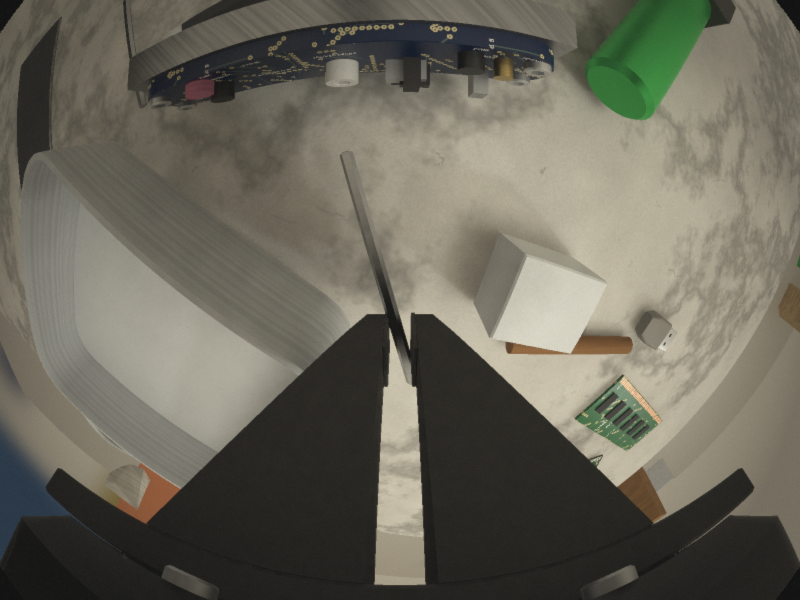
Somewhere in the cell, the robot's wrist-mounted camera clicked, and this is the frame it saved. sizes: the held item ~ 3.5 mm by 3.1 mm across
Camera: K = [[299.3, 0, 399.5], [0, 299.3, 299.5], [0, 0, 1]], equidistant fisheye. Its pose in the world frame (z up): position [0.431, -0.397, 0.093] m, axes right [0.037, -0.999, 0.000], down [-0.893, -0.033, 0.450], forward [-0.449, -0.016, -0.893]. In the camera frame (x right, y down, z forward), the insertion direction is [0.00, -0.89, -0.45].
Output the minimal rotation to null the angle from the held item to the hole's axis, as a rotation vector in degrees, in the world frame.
[0, -12, -16]
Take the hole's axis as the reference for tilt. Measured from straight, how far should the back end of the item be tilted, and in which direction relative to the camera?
15°, away from the camera
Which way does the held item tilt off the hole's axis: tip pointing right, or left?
Left
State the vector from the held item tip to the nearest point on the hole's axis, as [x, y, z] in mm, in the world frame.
[0.0, 0.2, 3.1]
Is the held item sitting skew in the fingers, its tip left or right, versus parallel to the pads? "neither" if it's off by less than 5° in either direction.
Left
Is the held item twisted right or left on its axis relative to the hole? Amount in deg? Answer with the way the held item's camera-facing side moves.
Unclear from this view: somewhere between 9° left and 24° right. A closer look or another angle would help.
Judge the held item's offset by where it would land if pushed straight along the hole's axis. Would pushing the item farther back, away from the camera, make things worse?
Yes
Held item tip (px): [345, 152]
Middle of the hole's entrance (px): [342, 83]
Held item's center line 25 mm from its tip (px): [372, 246]
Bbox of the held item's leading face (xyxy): [339, 150, 352, 155]
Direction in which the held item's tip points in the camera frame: [-0.27, -0.93, -0.24]
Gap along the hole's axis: 17.8 mm
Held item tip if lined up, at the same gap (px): [342, 152]
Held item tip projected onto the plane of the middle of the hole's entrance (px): [345, 85]
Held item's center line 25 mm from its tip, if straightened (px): [349, 246]
